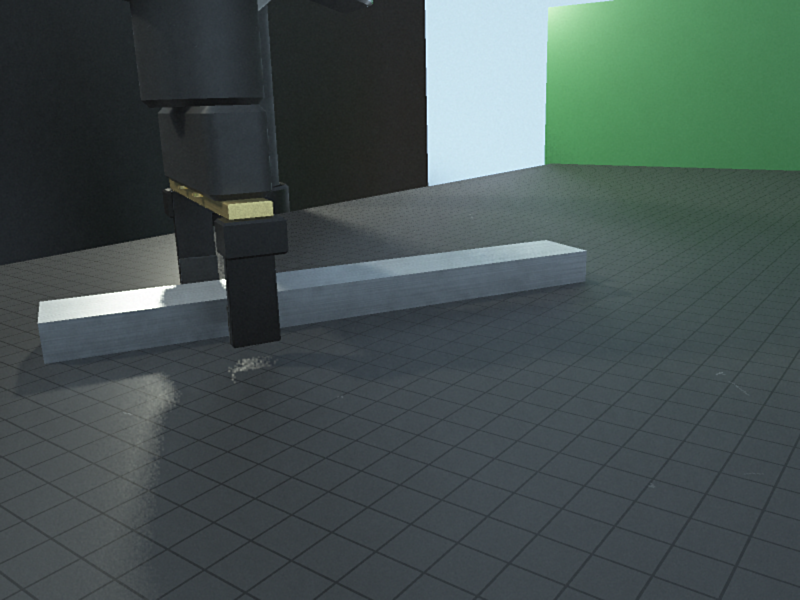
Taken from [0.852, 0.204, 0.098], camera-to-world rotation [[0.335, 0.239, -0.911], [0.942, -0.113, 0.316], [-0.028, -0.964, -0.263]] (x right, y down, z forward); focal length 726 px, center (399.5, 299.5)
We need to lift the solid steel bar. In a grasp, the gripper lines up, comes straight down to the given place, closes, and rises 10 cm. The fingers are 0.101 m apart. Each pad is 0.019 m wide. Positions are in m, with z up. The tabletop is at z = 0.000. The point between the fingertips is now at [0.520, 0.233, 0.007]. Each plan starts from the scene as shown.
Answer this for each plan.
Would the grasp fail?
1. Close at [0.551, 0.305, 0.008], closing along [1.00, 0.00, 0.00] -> Yes
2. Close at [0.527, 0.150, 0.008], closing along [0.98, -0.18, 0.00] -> Yes
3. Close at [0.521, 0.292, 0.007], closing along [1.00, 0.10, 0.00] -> No
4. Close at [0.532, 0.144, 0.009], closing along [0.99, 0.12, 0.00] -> Yes
